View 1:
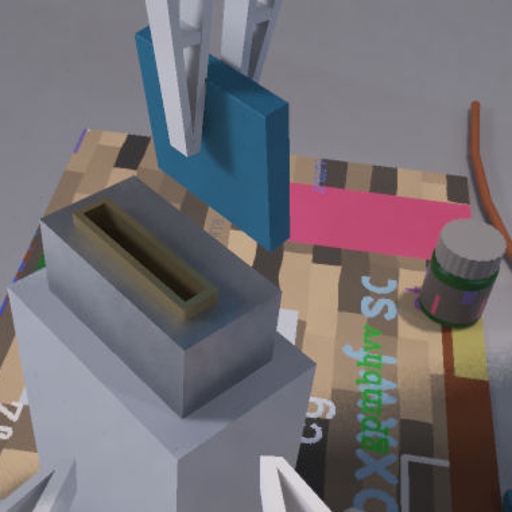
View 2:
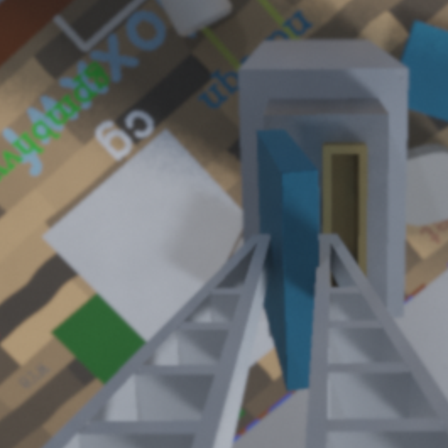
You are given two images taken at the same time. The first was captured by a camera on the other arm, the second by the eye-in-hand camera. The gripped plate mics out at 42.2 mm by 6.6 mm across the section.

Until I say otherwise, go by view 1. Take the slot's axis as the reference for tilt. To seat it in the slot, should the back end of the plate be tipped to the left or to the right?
right

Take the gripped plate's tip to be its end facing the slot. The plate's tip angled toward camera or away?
away

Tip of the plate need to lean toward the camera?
Yes

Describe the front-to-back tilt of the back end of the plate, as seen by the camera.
Leaning toward the camera

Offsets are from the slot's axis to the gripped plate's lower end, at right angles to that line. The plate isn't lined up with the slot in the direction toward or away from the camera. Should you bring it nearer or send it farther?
Nearer

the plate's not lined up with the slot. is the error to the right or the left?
to the right

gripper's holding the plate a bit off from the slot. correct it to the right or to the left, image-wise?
to the left

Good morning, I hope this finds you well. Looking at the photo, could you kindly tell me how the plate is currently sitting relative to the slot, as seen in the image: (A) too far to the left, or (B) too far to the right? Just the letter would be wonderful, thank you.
B
